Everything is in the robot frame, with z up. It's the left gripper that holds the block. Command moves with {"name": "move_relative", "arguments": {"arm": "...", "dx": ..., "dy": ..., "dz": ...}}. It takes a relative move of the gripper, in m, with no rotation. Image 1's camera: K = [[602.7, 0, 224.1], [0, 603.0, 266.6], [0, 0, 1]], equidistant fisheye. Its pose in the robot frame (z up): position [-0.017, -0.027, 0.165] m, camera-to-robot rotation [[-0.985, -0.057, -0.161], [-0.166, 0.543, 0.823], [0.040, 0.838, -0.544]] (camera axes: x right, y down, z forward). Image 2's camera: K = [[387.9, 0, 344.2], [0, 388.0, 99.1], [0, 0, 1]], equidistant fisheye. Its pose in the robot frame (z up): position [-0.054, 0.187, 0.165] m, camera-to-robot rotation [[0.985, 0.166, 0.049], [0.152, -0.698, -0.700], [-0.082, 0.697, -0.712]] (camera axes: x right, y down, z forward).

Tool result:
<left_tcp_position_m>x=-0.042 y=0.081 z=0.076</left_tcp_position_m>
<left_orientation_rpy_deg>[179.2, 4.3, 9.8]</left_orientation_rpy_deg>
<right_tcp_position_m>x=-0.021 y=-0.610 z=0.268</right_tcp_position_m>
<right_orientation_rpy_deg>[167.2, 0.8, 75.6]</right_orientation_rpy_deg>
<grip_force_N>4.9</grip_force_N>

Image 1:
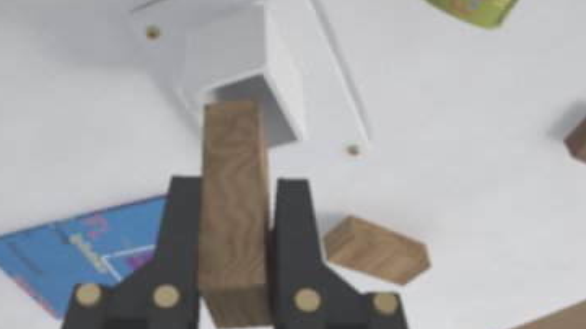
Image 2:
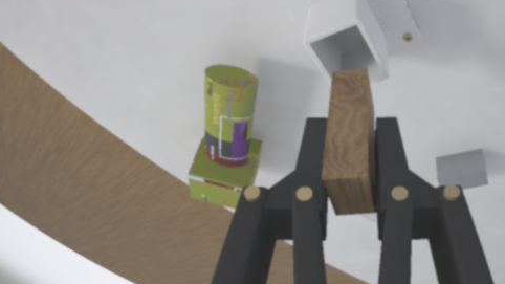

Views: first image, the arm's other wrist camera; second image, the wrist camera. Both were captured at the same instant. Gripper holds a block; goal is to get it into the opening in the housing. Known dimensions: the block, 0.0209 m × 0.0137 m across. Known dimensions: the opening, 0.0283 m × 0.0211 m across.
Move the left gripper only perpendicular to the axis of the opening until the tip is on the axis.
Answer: {"name": "move_relative", "arguments": {"arm": "left", "dx": -0.004, "dy": 0.007, "dz": 0.000}}
